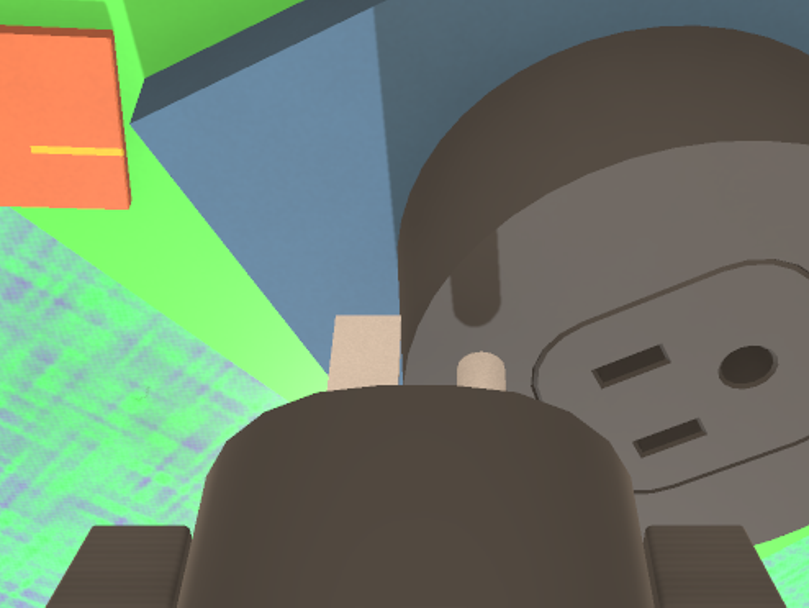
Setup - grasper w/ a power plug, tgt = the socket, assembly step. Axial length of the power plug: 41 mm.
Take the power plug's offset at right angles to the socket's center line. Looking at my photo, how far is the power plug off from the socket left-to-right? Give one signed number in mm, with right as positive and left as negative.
-27 mm
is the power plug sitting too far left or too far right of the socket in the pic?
too far left
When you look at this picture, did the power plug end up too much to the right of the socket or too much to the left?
left
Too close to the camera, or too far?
Too close.
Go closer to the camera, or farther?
Farther.
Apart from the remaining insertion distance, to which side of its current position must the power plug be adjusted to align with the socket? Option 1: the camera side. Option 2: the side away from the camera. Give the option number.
2
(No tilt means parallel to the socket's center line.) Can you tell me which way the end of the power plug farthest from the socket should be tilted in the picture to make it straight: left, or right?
Right
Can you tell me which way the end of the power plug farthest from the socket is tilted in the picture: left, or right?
Left
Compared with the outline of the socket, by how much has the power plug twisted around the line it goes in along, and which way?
Clockwise, 26°.
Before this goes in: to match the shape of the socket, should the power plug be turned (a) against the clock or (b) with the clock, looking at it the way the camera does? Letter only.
a
